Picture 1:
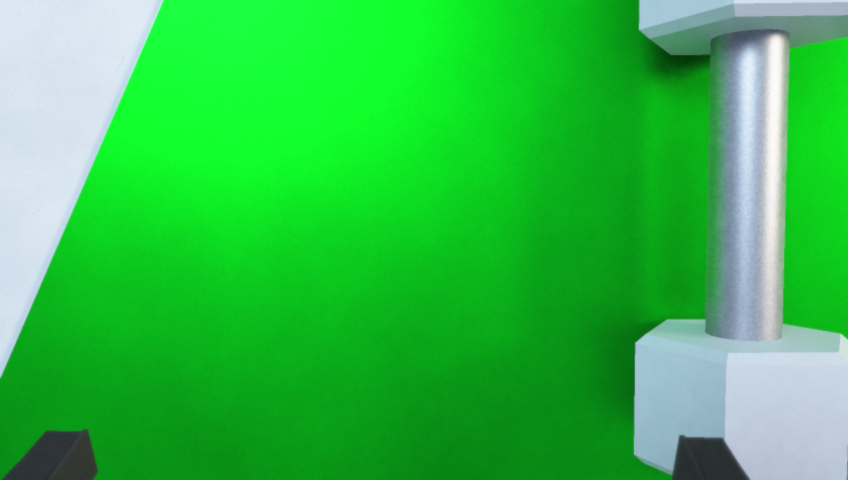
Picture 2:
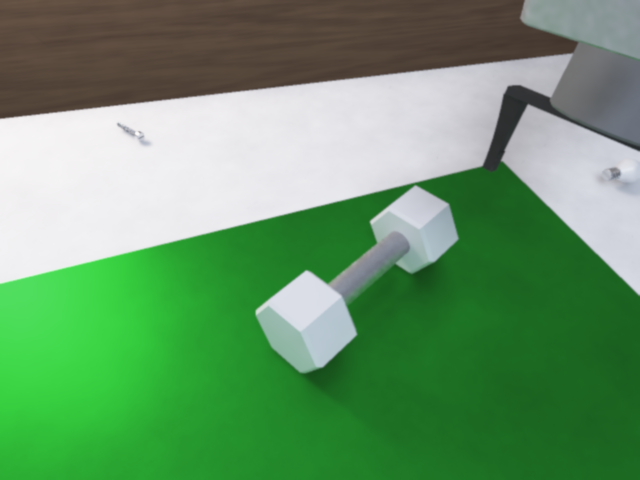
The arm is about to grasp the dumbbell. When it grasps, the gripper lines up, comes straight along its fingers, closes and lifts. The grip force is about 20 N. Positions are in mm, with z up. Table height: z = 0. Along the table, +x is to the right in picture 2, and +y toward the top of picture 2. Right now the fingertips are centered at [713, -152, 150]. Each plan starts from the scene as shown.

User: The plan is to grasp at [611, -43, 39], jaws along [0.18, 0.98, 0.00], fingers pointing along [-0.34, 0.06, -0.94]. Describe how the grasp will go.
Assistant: A finger hits the dumbbell on the way in.

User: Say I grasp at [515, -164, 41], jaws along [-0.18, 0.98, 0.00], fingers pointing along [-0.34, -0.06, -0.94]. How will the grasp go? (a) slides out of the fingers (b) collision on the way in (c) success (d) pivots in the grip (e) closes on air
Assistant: a
